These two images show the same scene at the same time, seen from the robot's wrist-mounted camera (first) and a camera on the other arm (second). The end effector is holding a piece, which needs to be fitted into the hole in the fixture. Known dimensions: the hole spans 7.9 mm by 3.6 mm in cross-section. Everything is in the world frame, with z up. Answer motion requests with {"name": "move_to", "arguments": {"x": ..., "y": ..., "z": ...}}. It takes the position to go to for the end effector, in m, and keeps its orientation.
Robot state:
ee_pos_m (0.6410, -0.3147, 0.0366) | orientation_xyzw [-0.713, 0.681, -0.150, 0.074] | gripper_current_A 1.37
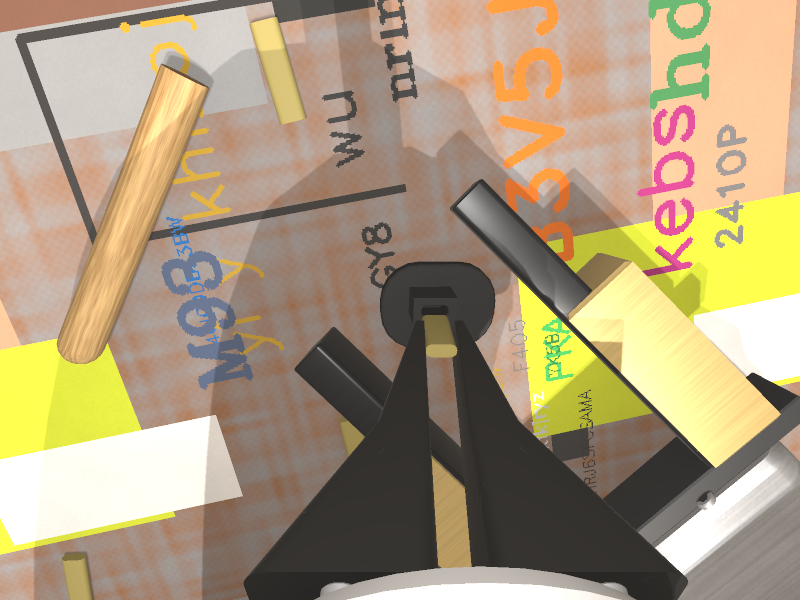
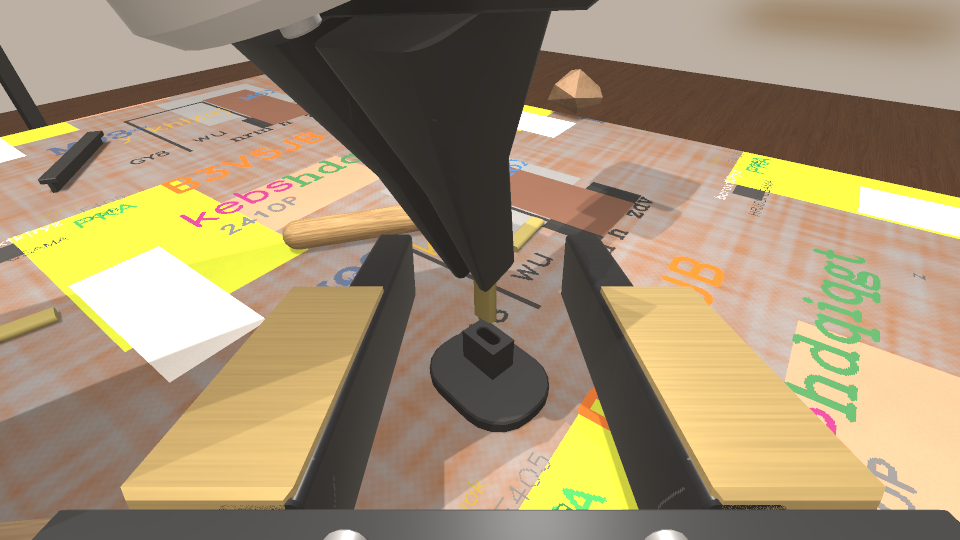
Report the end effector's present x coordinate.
0.6410

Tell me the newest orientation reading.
[-0.713, 0.681, -0.150, 0.074]

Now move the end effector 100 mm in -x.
{"name": "move_to", "arguments": {"x": 0.5410, "y": -0.3147, "z": 0.0366}}
